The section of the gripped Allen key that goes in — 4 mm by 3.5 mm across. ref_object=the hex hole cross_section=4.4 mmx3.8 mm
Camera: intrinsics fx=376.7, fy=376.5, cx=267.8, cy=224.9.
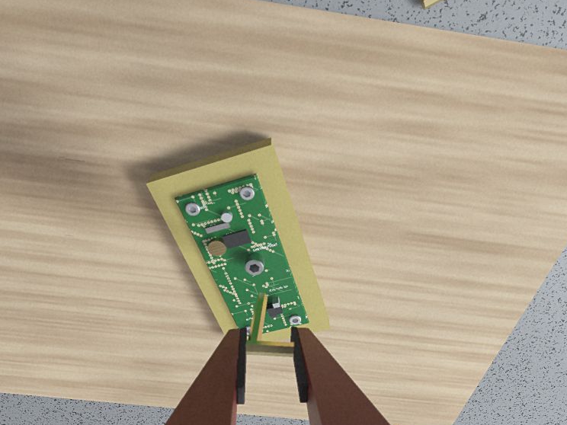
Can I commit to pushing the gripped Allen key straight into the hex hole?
Not yet. Tilt the gripped Allen key's rear end 4° right and 14° away from the camera, pivoting on its tip. Turn it 18° counterclockwise, as seen from its rear end. Shift the gripped Allen key 3.5 mm left and 2.2 mm towards the camera. Then push it straight in.
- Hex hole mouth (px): [254, 268]
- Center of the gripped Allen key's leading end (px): [262, 296]
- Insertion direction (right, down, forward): [0.00, -0.50, 0.87]
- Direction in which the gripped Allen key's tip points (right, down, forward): [0.06, -0.26, 0.96]
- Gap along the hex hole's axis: 14.5 mm
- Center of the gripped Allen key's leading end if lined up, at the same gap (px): [253, 291]
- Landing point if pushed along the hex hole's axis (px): [262, 273]
